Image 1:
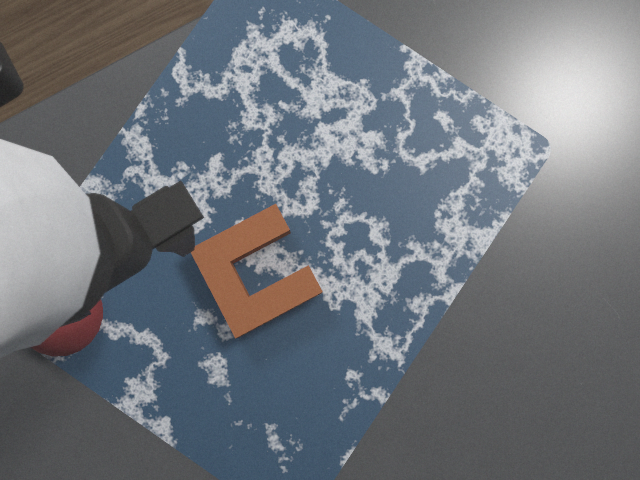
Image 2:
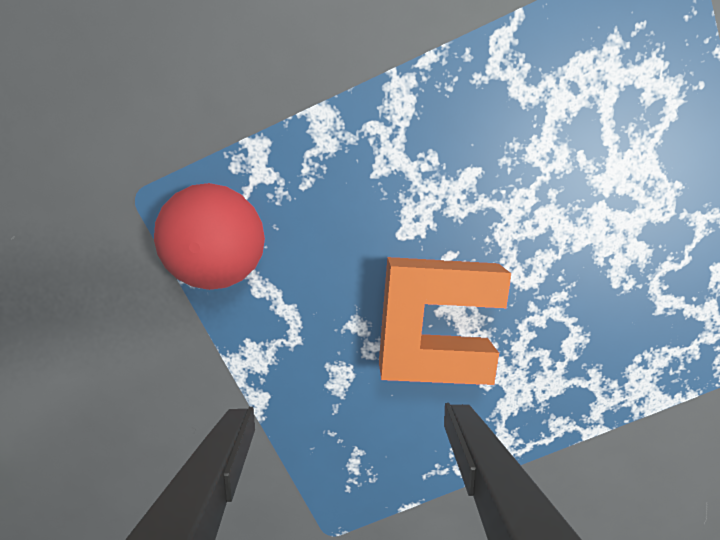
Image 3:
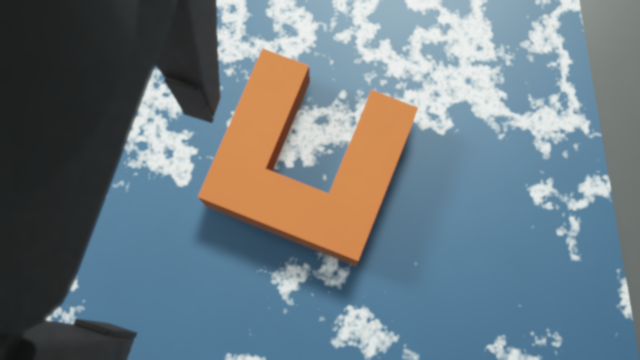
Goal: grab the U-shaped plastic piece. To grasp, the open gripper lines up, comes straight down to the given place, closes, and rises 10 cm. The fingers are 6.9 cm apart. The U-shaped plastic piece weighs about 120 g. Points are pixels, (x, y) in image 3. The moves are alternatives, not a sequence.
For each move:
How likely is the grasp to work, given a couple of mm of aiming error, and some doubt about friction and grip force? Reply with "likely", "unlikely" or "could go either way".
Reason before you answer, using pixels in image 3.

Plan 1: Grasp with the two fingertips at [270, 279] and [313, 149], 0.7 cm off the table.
Way in: clear.
The fingers overlap it by 2.0 cm from their tips.
Width at the pads: 2.5 cm
Once gripped, the pads press on it head-on.
Weight: about 120 g
Center of mass: [306, 166], 2.5 cm horizontally from the middle of where it's gripped
The pads can hold that.
Answer: likely

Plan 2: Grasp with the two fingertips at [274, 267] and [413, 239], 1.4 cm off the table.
Way in: clear.
The fingers overlap it by 1.3 cm from their tips.
They meet a corner or a slope.
That's too steep for friction to hold.
Answer: unlikely
